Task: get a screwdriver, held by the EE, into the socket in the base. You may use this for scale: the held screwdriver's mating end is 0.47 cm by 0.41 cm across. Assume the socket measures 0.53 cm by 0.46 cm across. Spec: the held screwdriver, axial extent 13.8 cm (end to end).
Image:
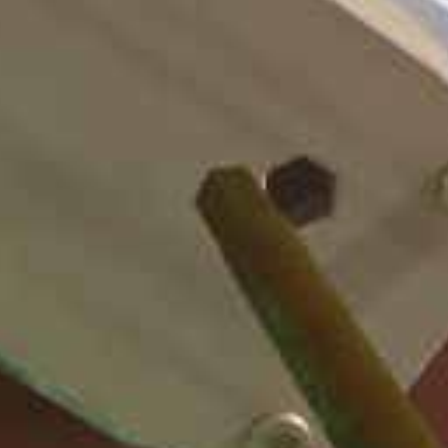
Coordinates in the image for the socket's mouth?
[300, 194]

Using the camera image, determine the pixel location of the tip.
[228, 195]

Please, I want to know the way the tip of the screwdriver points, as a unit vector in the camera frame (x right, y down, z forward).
[-0.35, -0.28, 0.90]

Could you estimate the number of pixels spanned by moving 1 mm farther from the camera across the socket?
14.1

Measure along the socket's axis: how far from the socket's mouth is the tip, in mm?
6.4 mm

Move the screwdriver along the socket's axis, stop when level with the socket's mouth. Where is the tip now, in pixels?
[219, 168]

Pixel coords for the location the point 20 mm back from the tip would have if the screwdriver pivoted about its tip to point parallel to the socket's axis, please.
[260, 294]

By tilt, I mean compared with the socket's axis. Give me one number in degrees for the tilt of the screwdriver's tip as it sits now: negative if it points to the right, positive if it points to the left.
+5°

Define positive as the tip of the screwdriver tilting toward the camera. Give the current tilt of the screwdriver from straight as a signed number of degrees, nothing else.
2

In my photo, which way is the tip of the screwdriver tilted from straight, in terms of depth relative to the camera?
Toward the camera

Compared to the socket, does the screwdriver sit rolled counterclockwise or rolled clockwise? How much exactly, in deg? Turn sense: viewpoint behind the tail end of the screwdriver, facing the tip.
20° clockwise

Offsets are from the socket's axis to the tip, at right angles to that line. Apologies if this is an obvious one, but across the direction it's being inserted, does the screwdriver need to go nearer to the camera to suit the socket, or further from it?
further

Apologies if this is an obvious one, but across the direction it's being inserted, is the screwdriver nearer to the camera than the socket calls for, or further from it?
nearer
